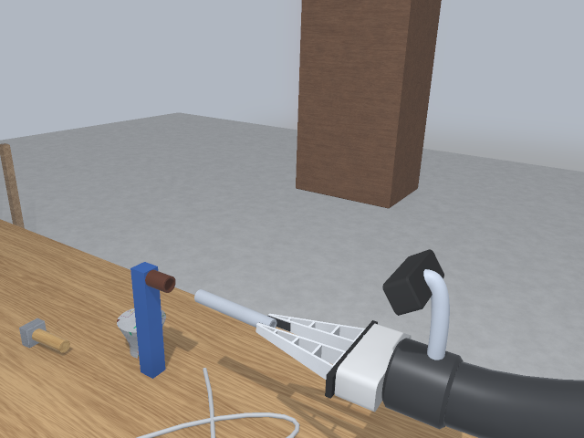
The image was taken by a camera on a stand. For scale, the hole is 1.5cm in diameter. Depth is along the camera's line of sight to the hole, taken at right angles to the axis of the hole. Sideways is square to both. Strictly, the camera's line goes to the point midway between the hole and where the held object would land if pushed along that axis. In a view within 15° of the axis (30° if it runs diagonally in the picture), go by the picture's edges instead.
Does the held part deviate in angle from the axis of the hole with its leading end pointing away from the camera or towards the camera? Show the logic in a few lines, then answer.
If it were straight, the held part would be seen about 54° from end-on
It's seen about 51° from end-on
Its back end leans 54 - 51 = 3° towards the camera, so its leading end points away from the camera
Answer: Away

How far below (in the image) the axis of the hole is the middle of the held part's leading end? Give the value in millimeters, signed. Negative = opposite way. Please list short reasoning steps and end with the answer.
Leading end at (199, 295), hole at (169, 284)
Gap along the axis ≈ 44.4 mm
Pushed straight in, it lands at (169, 284)
Its miss has a component of 0.1 px up in the image
Scale that way ≈ 0.9 px/mm
Offset = 0.1 / 0.9 = 0.1 mm
Answer: -0.1
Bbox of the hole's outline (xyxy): [164, 278, 174, 291]
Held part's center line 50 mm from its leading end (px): (234, 310)
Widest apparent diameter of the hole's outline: 13 px
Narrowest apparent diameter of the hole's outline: 9 px
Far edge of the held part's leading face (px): (203, 297)
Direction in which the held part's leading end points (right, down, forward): [-0.82, -0.22, 0.52]
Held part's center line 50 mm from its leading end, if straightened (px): (235, 309)
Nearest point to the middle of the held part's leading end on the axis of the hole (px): (199, 295)
